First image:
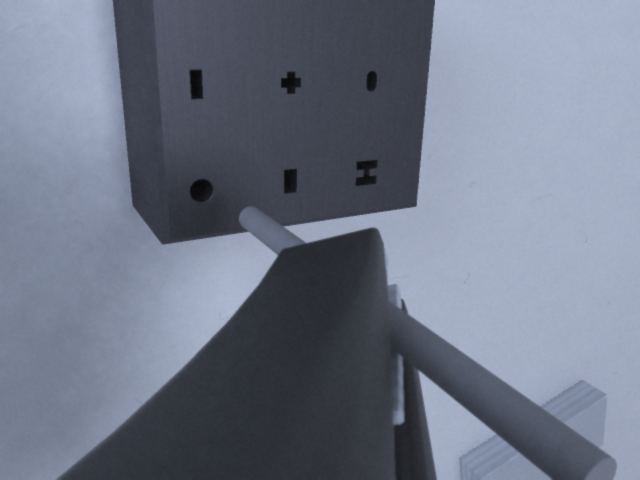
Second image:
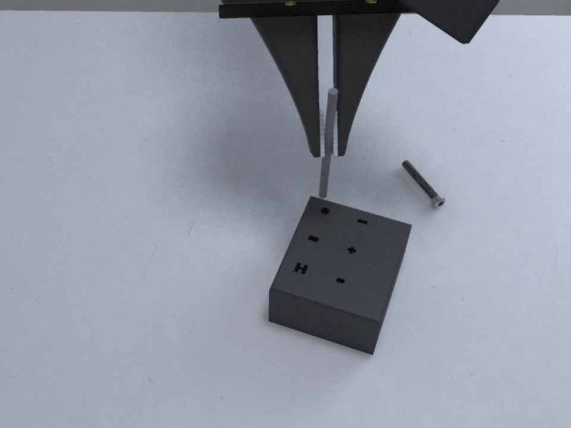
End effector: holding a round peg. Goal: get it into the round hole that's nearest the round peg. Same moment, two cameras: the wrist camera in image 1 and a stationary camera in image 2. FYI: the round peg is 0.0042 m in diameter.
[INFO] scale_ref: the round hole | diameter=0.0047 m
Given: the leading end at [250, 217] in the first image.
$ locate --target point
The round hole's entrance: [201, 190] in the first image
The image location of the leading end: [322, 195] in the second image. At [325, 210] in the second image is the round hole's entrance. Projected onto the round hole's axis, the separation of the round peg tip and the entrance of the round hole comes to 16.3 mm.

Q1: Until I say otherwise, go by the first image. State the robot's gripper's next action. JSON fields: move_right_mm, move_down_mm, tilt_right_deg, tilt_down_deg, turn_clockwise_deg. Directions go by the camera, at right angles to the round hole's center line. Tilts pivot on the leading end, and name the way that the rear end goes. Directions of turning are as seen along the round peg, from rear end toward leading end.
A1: {"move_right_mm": -3.6, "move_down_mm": -1.3, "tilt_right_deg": 0, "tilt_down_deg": 0, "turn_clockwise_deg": 0}
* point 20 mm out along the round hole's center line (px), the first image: [237, 219]
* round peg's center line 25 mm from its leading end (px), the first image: [316, 267]
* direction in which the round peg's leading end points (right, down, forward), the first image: [-0.48, -0.32, 0.82]
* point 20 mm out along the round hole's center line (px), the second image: [327, 185]
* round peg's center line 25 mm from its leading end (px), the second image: [326, 161]
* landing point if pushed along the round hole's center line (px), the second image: [320, 215]
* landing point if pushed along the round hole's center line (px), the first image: [219, 194]
